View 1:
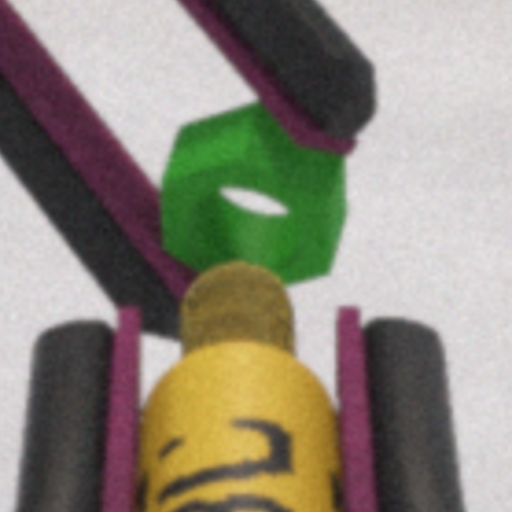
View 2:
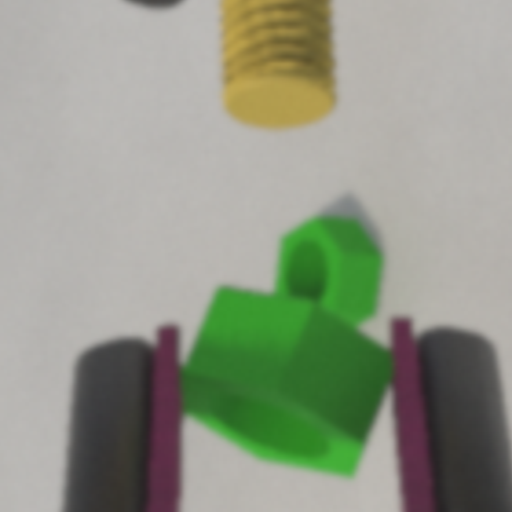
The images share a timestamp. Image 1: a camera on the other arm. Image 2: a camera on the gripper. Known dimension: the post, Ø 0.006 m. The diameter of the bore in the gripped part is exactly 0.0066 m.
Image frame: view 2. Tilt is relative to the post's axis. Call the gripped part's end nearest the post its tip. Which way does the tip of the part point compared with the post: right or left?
Right

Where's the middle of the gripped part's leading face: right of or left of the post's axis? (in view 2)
Right

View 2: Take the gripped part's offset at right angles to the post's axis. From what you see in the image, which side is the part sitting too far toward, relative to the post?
The right

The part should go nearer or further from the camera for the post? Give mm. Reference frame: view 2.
Nearer, 1.1 mm.
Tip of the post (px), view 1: [238, 311]
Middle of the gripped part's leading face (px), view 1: [244, 233]
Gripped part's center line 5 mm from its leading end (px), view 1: [263, 172]
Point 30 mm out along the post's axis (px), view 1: [236, 84]
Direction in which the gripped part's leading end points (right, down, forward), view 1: [-0.21, 0.69, -0.69]
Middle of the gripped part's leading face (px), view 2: [305, 336]
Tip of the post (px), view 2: [279, 106]
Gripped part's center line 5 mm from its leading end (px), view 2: [268, 424]
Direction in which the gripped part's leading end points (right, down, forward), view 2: [0.35, -0.87, 0.34]
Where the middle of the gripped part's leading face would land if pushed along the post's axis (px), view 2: [297, 115]
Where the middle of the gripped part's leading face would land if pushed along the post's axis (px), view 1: [245, 334]
